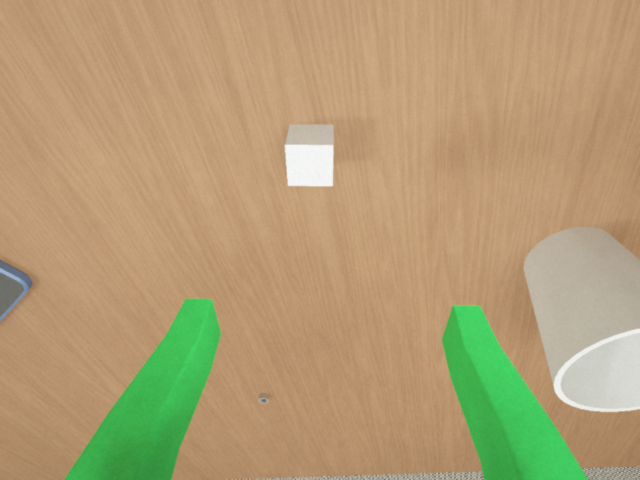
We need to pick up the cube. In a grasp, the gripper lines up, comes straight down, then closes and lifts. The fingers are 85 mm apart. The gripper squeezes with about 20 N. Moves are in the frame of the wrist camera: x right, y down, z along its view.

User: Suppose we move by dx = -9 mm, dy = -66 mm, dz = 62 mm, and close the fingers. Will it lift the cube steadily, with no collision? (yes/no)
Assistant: yes
